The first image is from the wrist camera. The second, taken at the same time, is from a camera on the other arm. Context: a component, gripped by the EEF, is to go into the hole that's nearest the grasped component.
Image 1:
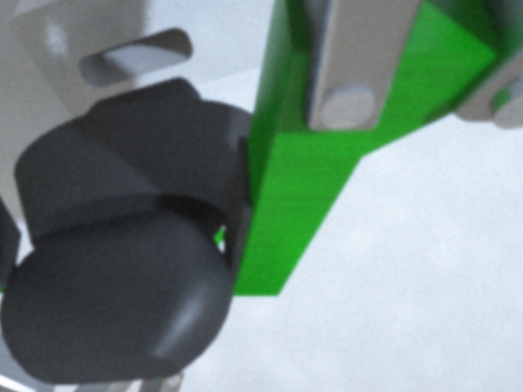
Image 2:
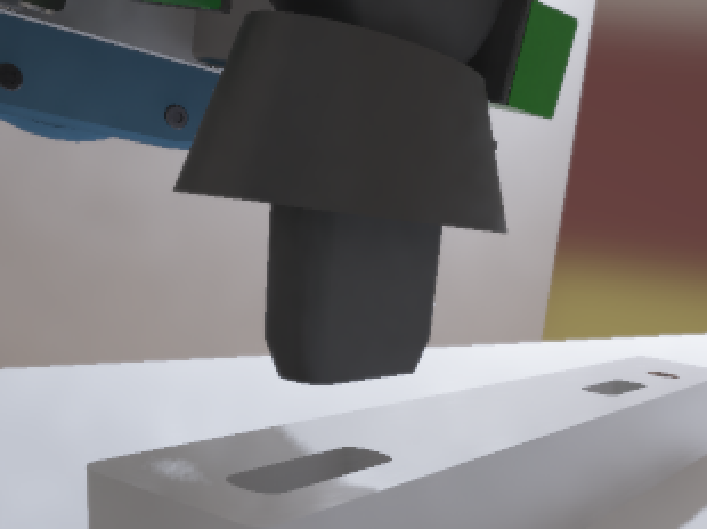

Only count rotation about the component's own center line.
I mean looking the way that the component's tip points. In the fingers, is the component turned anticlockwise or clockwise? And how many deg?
Anticlockwise, 21°
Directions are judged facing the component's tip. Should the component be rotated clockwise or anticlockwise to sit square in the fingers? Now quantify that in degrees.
Anticlockwise, 21°
